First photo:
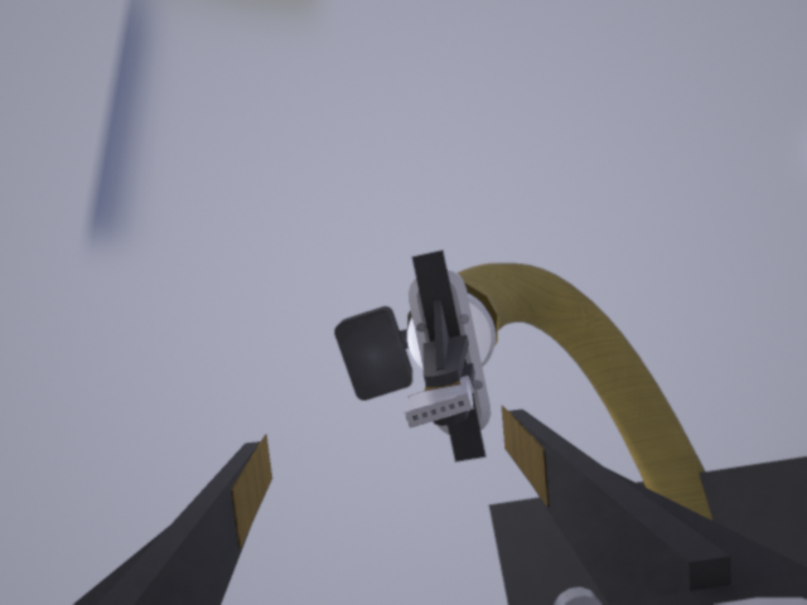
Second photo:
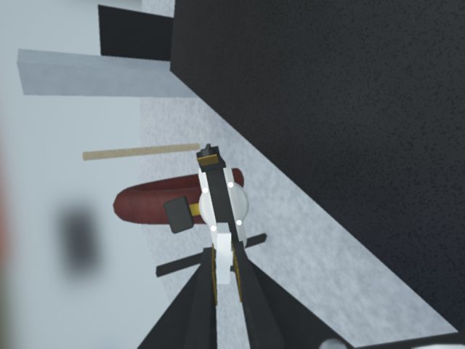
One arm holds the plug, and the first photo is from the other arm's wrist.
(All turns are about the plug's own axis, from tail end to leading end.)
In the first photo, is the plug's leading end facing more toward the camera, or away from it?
Toward
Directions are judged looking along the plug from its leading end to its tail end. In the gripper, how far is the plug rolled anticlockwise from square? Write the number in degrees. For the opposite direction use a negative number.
7
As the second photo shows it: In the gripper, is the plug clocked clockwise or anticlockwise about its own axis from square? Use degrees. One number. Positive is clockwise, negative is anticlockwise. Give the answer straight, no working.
7
